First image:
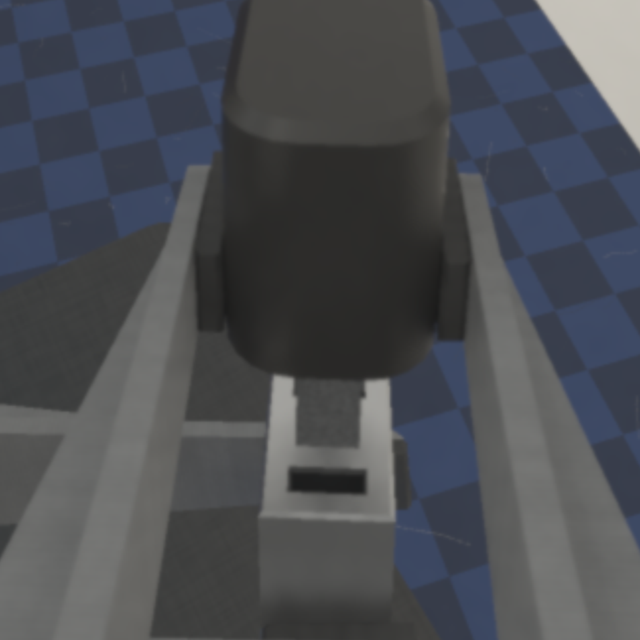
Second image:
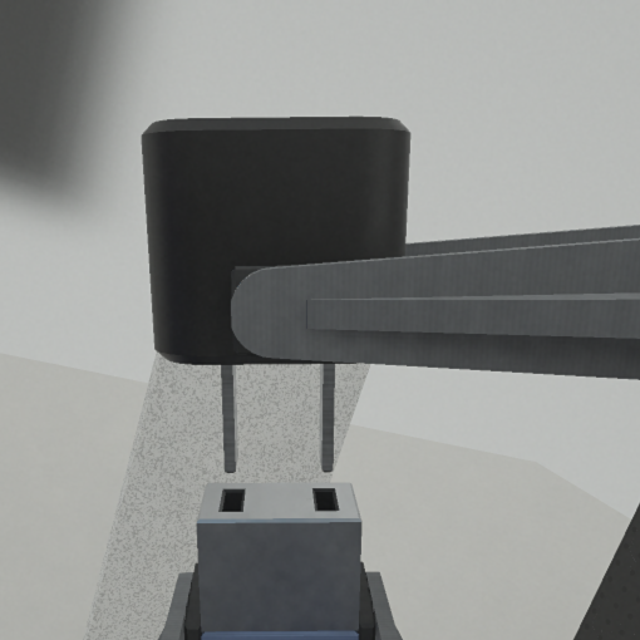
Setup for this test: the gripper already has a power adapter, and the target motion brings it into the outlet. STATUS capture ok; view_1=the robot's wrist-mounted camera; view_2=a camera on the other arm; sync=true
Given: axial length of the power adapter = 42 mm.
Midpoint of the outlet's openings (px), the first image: (328, 431)
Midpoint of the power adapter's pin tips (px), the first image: (328, 396)
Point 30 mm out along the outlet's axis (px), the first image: (330, 195)
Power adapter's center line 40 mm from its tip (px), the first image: (336, 57)
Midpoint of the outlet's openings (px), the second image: (278, 499)
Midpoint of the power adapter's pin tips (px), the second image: (278, 465)
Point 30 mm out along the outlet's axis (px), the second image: (277, 274)
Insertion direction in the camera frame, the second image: [0.01, 0.95, 0.32]
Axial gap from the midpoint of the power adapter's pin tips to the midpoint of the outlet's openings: 4.9 mm
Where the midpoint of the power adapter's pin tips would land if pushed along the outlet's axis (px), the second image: (279, 499)
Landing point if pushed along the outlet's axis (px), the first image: (328, 431)

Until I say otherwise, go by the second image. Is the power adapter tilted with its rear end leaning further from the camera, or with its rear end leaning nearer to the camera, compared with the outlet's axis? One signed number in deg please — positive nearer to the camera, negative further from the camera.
-1

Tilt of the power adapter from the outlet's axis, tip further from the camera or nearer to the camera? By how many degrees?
Nearer, 1°

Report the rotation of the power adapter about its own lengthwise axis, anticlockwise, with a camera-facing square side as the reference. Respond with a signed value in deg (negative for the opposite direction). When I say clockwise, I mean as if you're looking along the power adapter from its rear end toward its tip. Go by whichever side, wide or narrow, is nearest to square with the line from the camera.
0

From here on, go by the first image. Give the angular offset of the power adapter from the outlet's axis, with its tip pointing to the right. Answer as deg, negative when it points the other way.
-1
